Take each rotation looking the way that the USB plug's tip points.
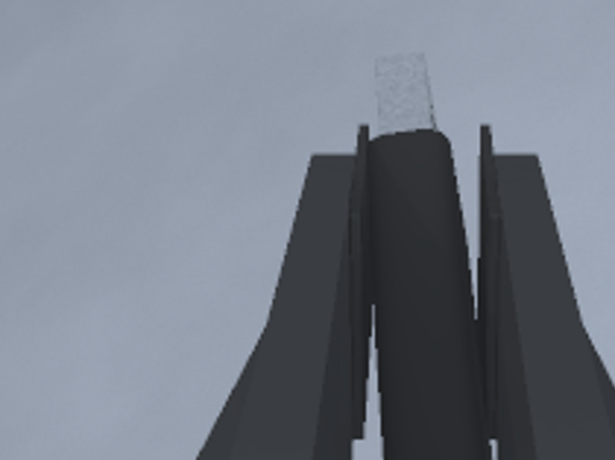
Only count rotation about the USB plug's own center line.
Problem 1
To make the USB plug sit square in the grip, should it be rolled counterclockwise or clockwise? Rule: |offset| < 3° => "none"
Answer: clockwise
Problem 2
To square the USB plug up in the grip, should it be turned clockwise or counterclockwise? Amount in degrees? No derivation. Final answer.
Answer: clockwise, 7.3°
